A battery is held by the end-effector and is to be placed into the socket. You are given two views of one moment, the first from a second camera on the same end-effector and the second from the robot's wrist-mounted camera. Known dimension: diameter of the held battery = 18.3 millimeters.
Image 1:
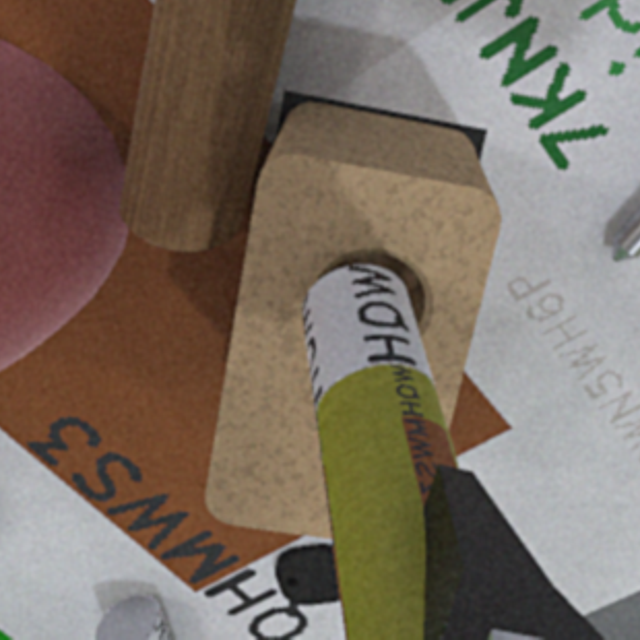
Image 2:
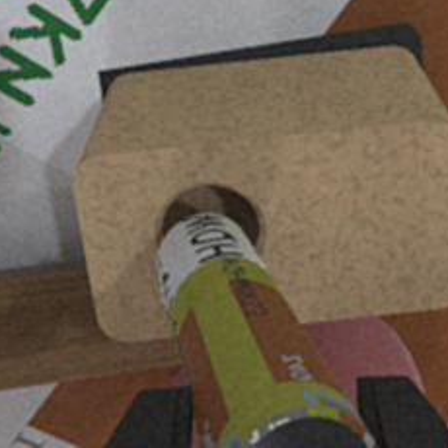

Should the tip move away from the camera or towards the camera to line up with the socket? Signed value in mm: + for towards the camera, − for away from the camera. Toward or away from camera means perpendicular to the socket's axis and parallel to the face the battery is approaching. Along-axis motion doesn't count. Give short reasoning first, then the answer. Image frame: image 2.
Image 2: tip at [203, 260], socket at [210, 232]
Image 1: tip at [355, 304], socket at [371, 305]
Let g be the gap along the axis, d the offset away from image 2's camera, and s the offset to the right in image 2
s ≈ -1.0 mm
In image 2 it looks 5.1 mm out along the axis: 0.57 g + 0.82 d = 5.1
In image 1 it looks -0.1 mm out along the axis: 0.46 g - 0.31 d + 0.83 s = -0.1
Solving: g = 3.9 mm, d = 3.5 mm
=> 3.5
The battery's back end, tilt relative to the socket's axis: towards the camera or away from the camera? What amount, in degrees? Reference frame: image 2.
16 degrees towards
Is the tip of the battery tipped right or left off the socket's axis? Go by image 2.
Left
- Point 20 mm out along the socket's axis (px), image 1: [370, 367]
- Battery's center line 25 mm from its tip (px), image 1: [380, 423]
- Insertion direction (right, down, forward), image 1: [-0.03, -0.26, 0.96]
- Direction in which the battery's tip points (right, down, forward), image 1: [-0.20, -0.52, 0.83]
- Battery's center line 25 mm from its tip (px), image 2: [229, 320]
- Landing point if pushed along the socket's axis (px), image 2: [204, 247]
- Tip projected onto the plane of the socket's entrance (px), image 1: [355, 294]
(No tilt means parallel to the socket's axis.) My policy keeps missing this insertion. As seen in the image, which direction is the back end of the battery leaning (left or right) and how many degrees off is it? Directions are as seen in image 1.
Right, 11 degrees
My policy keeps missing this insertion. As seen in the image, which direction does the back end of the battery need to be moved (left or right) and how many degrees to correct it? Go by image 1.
Left, 11 degrees
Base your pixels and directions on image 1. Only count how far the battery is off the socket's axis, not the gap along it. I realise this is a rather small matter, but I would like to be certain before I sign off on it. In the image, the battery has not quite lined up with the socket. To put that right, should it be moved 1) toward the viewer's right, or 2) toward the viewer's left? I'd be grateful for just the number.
1
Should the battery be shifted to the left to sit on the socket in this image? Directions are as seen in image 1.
No
